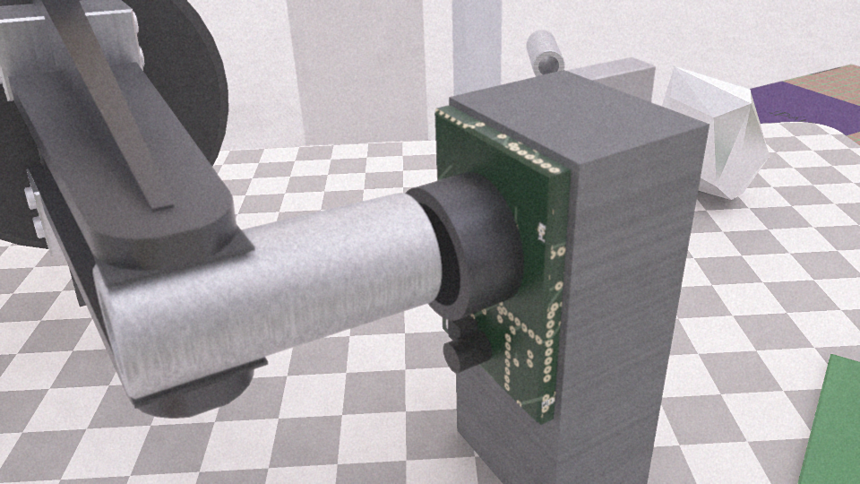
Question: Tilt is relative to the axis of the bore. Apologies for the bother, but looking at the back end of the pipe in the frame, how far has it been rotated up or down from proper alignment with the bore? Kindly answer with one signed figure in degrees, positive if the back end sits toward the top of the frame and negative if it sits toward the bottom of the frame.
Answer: +2°

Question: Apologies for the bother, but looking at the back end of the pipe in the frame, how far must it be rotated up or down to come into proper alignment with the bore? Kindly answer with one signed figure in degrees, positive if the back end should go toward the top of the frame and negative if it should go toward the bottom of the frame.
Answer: -2°

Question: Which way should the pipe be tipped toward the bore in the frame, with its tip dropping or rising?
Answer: rising

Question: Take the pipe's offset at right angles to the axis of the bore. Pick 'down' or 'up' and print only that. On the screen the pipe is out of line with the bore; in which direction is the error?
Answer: up

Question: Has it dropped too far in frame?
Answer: No

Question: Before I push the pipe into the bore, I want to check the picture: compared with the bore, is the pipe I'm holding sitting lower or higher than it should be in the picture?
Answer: higher

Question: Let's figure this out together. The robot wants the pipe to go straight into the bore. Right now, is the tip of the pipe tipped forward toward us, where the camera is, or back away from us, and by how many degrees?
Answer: Back away from us, 3 degrees.

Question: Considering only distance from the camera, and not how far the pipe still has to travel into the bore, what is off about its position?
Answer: It is too close to the camera
